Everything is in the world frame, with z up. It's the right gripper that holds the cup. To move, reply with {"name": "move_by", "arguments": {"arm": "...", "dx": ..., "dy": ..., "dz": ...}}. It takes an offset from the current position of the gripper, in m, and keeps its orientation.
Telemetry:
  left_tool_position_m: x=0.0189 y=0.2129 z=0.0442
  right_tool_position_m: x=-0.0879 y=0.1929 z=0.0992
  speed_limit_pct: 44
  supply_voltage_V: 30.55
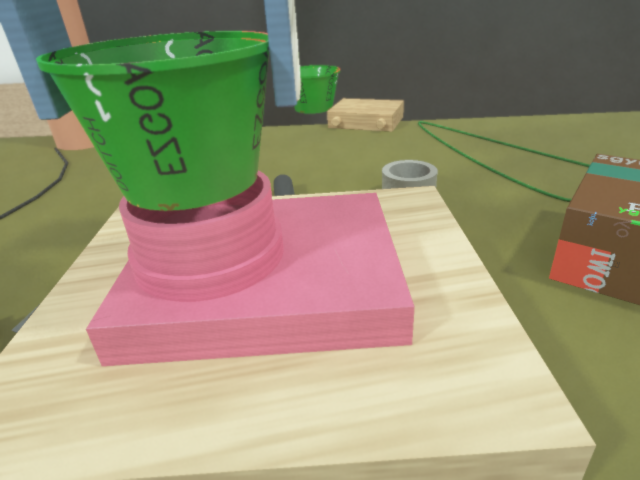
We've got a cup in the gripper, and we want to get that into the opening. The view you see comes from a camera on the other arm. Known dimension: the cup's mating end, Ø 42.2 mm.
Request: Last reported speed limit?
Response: 44%
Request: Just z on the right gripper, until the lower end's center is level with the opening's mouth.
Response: {"name": "move_by", "arguments": {"arm": "right", "dx": 0.0000, "dy": 0.0000, "dz": -0.0059}}
